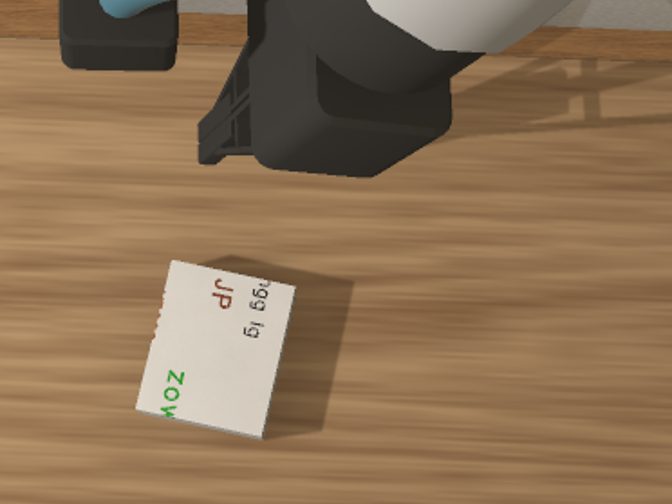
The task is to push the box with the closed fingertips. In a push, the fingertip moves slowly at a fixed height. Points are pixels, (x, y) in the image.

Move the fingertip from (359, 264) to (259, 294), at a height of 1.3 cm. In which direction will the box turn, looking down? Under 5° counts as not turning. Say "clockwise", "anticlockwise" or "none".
anticlockwise
